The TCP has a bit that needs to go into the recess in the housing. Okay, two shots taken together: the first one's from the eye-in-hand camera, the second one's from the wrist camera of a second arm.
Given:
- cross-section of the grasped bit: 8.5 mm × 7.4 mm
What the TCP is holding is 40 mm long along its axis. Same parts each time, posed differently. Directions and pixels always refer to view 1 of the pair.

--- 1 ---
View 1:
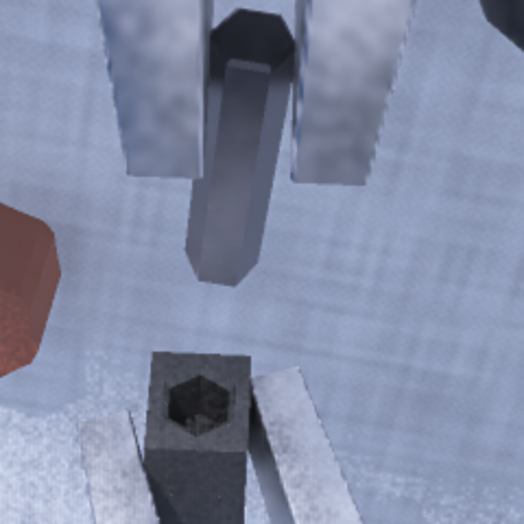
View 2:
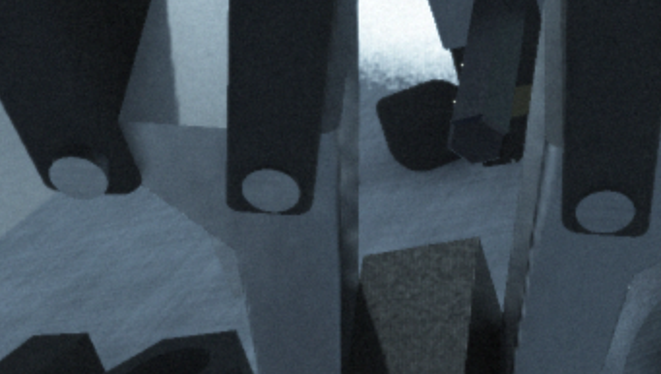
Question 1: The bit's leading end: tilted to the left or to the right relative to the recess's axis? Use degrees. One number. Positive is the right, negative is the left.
-4
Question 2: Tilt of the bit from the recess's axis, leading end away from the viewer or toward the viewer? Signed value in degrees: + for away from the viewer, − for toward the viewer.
6
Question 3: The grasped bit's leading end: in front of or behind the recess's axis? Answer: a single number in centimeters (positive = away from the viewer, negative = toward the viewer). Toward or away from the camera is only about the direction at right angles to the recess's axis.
-0.02
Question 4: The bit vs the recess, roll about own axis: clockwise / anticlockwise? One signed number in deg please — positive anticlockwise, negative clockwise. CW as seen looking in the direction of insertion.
24
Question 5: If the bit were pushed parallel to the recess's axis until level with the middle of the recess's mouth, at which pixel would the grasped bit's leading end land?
(217, 401)

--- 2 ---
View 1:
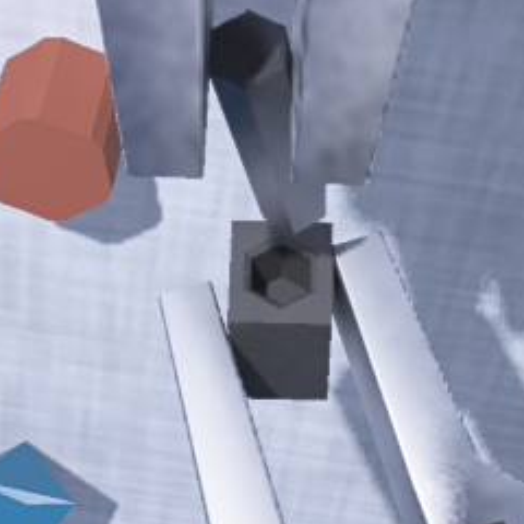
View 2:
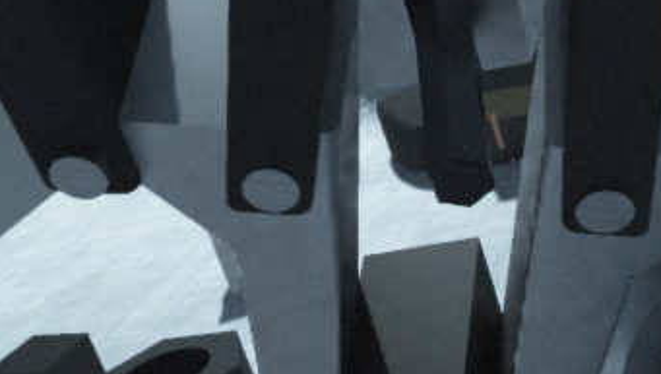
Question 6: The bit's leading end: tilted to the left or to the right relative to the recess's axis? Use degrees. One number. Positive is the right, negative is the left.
7
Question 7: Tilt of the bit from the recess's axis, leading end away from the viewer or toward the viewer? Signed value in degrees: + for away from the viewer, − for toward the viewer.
9
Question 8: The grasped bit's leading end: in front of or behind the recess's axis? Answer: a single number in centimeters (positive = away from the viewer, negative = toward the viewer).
-0.11
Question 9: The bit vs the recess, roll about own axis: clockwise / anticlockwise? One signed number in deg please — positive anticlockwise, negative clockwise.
0
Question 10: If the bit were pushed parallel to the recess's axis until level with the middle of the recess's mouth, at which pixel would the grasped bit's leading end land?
(294, 278)
